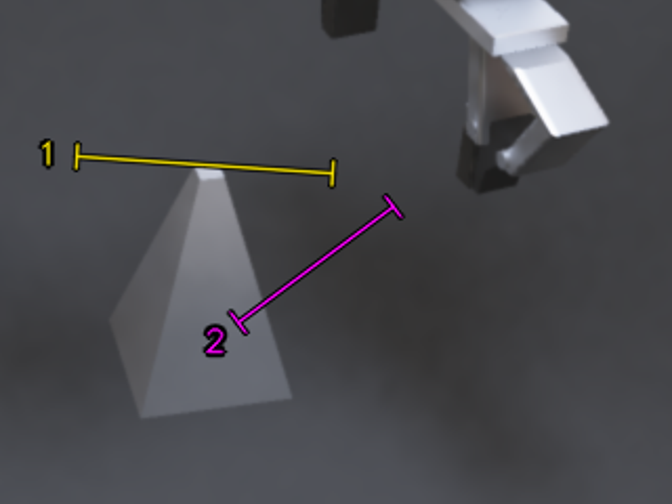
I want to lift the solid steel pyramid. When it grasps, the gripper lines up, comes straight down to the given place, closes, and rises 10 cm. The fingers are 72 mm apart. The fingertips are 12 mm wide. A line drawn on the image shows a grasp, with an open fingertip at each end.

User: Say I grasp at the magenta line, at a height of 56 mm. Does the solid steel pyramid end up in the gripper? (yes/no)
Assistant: no
